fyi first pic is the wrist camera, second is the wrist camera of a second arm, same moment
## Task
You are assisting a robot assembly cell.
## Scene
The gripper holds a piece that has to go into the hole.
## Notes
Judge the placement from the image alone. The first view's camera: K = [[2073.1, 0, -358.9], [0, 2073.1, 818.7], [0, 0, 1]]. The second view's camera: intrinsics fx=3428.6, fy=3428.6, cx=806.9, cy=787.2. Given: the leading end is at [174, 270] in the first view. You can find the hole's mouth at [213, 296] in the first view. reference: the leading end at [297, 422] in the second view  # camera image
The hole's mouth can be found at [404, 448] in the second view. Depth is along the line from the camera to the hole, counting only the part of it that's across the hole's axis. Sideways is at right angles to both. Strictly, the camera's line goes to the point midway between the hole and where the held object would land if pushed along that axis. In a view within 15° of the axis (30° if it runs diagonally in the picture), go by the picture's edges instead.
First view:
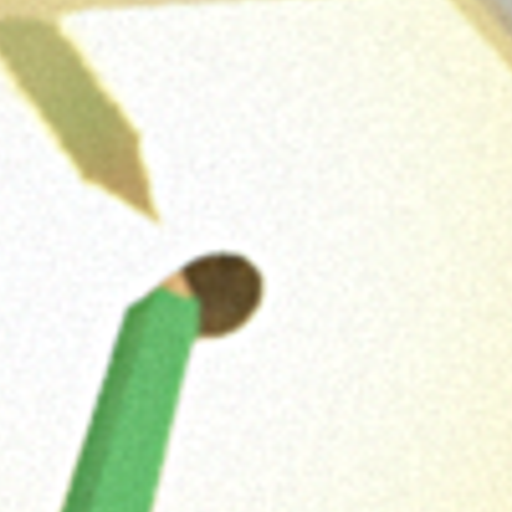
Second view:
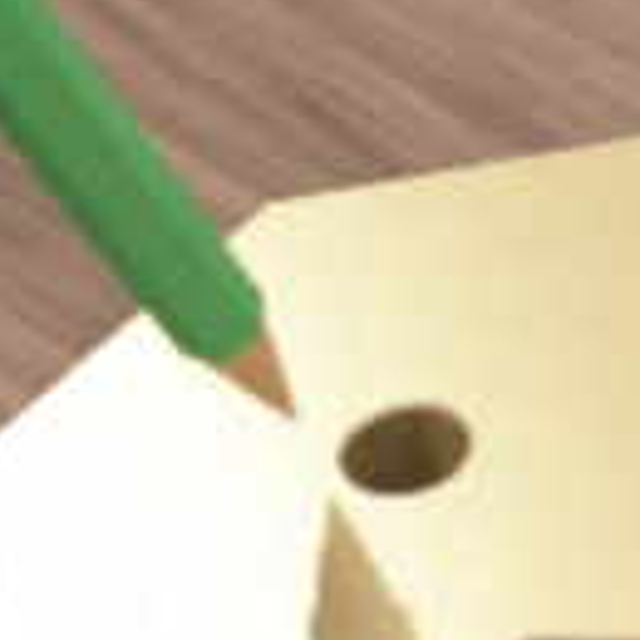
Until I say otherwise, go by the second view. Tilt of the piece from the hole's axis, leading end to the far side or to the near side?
far side

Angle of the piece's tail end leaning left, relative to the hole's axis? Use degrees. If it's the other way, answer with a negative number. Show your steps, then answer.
Leading end at [297, 422]
30 mm back along its center line: [91, 157]
If it were straight, that would be at [198, 85]
The difference has a component of 121.1 px left
At about 15.56 px/mm, that's 121.1 / 15.56 = 7.8 mm
Its tail end leans asin(7.8 / 30) = 15° that way, so its leading end points right
=> 15
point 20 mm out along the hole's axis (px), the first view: [253, 406]
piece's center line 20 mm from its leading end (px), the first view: [148, 363]
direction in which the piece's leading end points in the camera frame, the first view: [0.30, -0.59, 0.75]
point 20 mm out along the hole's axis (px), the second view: [348, 236]
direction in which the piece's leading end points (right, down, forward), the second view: [0.32, 0.48, 0.81]
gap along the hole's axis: 4.1 mm
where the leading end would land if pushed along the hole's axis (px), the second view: [309, 463]
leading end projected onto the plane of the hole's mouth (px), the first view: [167, 249]
